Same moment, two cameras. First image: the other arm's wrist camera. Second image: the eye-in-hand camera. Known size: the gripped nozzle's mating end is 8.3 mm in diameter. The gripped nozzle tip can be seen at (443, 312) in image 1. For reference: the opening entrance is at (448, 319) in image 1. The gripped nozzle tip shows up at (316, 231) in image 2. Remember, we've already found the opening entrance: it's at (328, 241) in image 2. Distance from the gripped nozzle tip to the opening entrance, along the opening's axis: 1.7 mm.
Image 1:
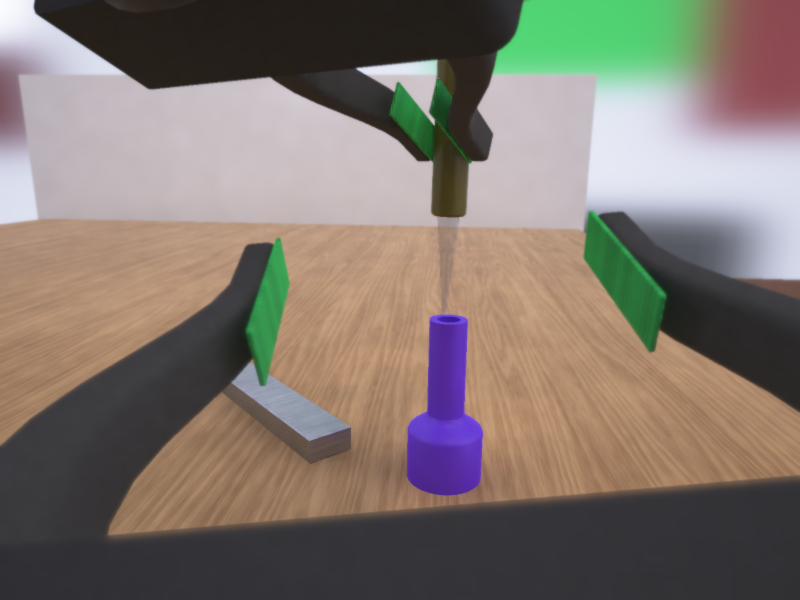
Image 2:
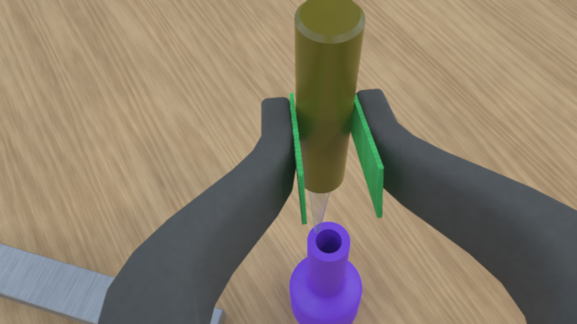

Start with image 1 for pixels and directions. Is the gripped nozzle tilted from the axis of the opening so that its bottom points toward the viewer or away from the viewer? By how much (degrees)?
0°
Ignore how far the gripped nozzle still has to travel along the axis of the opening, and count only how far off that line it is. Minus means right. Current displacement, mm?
2 mm
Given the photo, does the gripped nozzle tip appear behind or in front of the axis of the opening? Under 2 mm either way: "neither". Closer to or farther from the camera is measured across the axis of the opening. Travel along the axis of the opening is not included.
Behind
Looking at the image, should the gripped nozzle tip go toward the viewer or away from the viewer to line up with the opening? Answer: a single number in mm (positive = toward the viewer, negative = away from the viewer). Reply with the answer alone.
5
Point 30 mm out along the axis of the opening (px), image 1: (451, 241)
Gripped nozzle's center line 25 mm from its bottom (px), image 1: (446, 248)
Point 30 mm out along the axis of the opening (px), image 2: (331, 199)
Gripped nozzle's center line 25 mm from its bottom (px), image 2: (319, 196)
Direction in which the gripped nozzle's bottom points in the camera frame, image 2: [0.02, 0.54, 0.84]
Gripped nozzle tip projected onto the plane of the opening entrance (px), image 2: (316, 233)
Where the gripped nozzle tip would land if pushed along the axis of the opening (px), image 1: (443, 316)
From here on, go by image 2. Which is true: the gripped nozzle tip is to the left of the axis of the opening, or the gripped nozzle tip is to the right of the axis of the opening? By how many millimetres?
4 mm left
